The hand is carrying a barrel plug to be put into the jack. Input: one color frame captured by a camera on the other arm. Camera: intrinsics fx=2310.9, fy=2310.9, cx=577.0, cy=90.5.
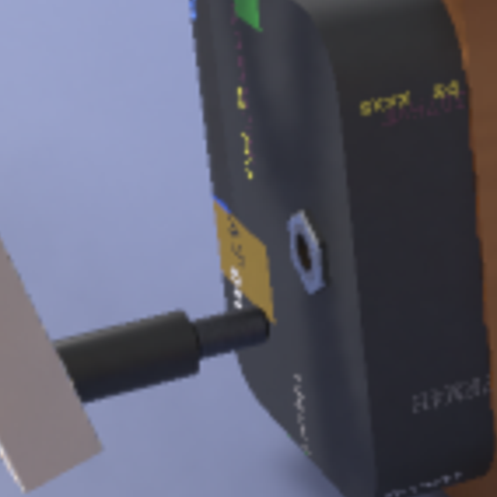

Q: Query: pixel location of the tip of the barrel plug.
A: [265, 323]

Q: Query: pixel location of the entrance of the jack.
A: [303, 252]

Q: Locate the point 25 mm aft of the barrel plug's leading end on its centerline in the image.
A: [87, 367]

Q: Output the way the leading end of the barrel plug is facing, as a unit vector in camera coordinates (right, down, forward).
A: [0.88, -0.19, 0.42]

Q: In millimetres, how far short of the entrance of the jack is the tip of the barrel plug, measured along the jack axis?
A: 7.3 mm

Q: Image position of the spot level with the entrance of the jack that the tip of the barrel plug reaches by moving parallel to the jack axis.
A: [314, 310]

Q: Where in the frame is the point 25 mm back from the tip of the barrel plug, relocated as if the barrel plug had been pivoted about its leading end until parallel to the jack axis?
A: [87, 369]

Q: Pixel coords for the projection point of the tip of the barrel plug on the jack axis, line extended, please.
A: [254, 265]
